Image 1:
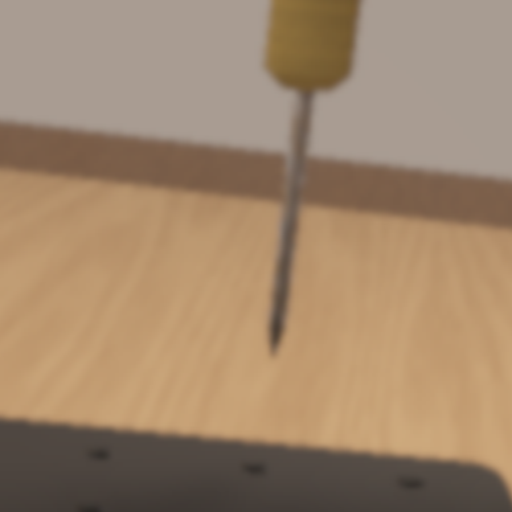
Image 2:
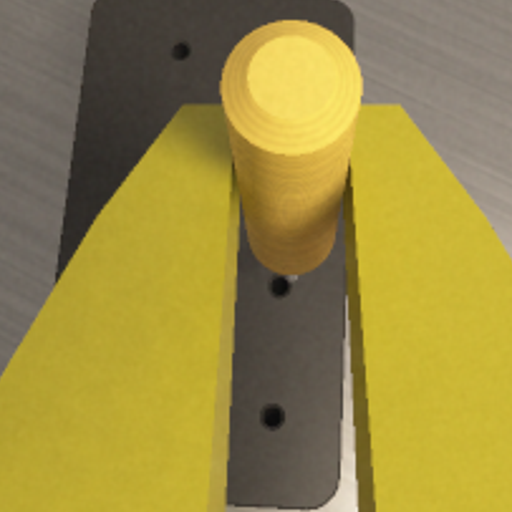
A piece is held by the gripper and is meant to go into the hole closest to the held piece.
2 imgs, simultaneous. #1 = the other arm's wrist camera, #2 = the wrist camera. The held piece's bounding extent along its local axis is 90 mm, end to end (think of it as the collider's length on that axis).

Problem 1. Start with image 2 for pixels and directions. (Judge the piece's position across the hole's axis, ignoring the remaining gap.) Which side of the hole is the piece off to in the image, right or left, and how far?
Right, 1.9 mm

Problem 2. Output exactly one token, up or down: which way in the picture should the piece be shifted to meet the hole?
up

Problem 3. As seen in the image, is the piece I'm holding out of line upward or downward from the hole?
downward
